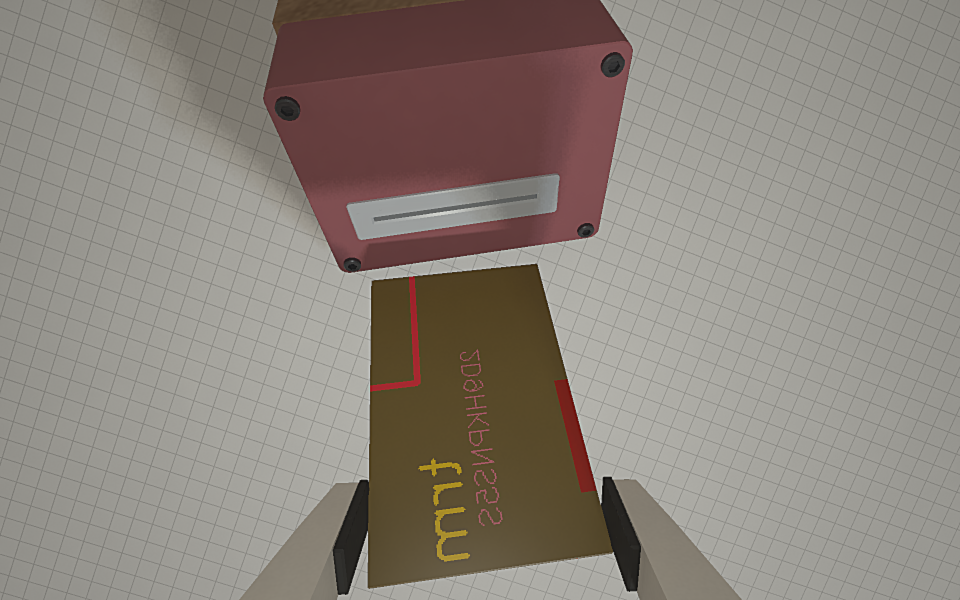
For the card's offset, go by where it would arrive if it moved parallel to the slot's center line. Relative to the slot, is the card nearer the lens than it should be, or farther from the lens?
Farther
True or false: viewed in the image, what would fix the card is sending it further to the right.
True
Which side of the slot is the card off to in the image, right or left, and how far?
Left, 3.5 mm
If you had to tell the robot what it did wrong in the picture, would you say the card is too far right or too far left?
I'd say it's too far left.
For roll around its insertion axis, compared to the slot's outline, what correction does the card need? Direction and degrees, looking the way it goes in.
Counterclockwise 3°
